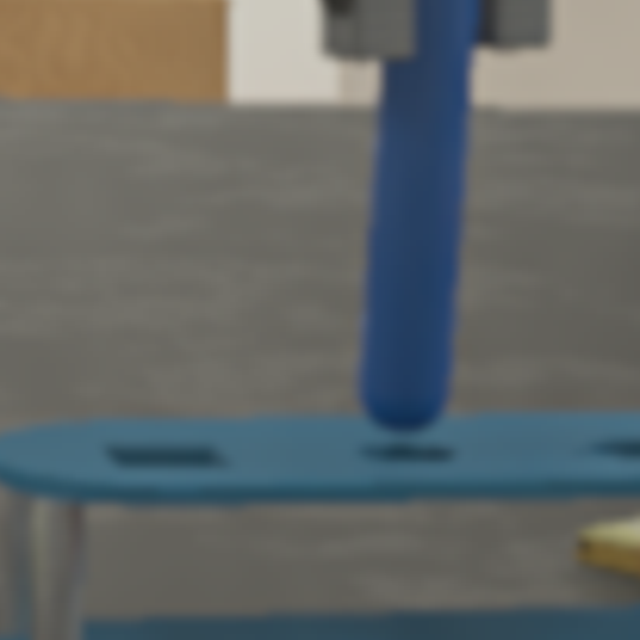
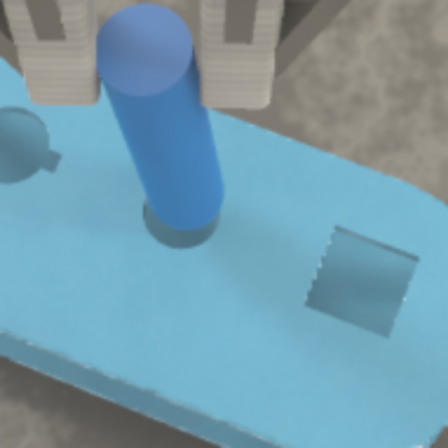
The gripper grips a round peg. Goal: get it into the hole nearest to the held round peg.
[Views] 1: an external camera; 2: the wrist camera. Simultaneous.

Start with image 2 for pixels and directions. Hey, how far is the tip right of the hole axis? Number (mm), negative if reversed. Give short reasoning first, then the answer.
Tip at [189, 203], hole at [181, 211]
Gap along the axis ≈ 2.2 mm
Pushed straight in, it lands at [190, 208]
Its miss has a component of 8.9 px right
Scale that way ≈ 7.72 px/mm
Offset = 8.9 / 7.72 = 1.2 mm
Final answer: 1.2
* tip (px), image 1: [400, 433]
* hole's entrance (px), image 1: [406, 453]
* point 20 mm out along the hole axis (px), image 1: [411, 260]
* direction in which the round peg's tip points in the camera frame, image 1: [-0.07, 1.00, 0.02]
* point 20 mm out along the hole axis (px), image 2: [173, 159]
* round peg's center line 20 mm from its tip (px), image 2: [173, 149]
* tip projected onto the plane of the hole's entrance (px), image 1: [400, 454]

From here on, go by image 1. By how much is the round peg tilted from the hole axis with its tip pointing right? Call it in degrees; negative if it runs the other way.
-2

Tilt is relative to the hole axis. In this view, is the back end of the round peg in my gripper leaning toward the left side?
No

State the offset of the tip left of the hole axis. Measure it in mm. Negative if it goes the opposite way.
0.7

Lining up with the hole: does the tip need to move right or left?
right
